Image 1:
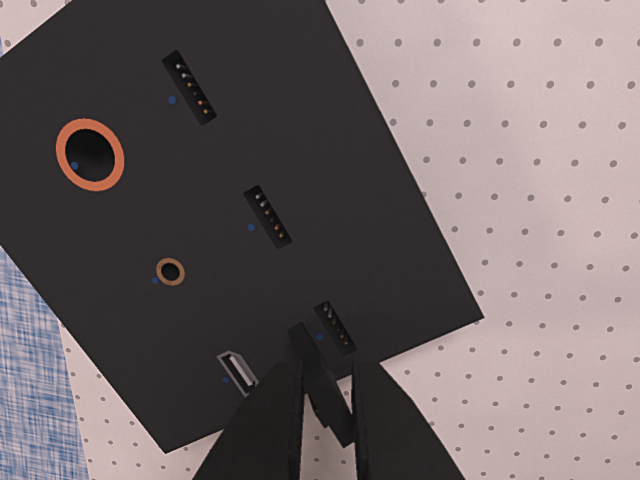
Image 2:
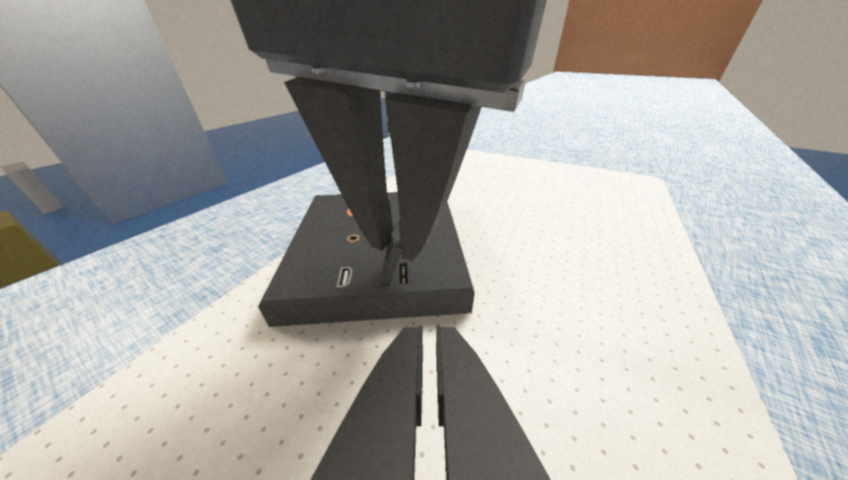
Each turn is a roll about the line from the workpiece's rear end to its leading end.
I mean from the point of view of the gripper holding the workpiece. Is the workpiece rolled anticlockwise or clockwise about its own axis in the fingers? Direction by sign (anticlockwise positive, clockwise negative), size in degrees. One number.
+28

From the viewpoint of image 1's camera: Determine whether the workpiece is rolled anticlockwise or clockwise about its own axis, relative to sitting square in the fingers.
anticlockwise
